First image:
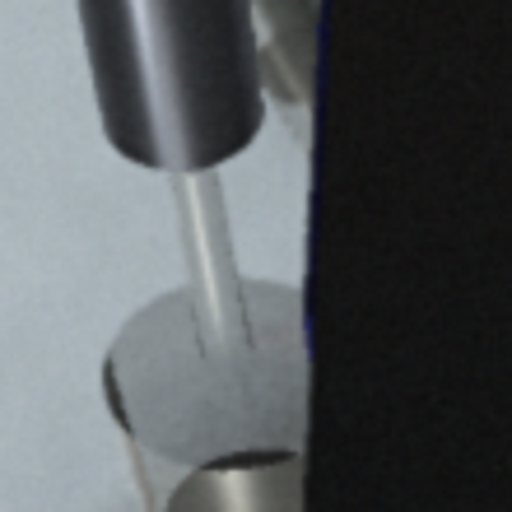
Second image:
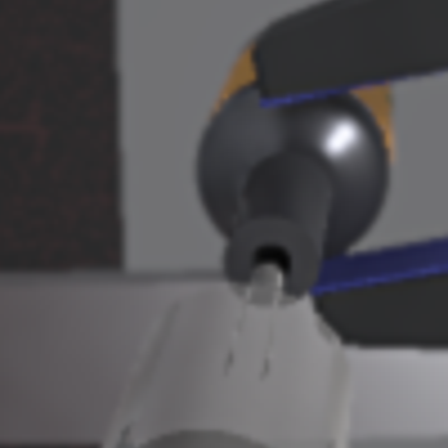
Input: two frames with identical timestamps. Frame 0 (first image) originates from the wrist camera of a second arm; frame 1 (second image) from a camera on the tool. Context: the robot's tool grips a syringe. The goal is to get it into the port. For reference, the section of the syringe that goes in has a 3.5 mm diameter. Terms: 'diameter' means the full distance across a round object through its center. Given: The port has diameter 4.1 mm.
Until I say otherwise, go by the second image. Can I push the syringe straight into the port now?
Yes. It's lined up and straight, so push it straight in.
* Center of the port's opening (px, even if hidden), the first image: (182, 113)
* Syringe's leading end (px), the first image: (190, 157)
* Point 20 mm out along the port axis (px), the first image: (219, 309)
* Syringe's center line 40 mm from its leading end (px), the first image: (254, 483)
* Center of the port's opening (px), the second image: (271, 262)
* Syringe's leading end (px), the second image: (267, 277)
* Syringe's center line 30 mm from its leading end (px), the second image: (235, 419)
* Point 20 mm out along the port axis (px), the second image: (251, 346)
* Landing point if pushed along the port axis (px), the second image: (271, 262)
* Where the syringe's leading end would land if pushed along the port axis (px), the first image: (182, 113)
